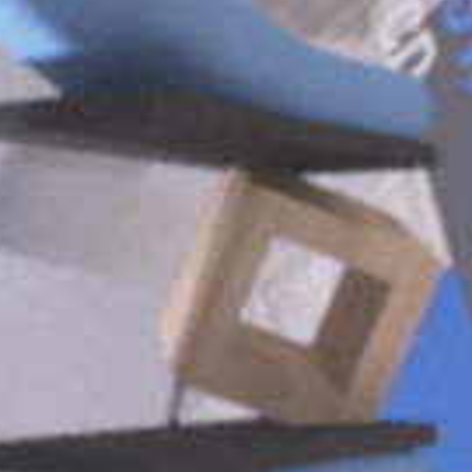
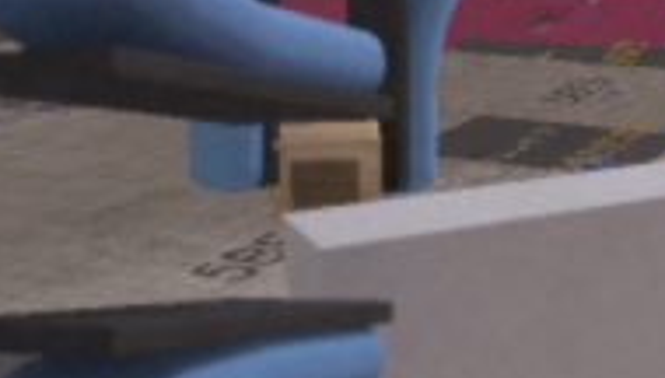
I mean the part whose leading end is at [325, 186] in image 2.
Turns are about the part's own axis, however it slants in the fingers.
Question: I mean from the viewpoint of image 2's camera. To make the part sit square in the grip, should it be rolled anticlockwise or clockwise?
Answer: clockwise
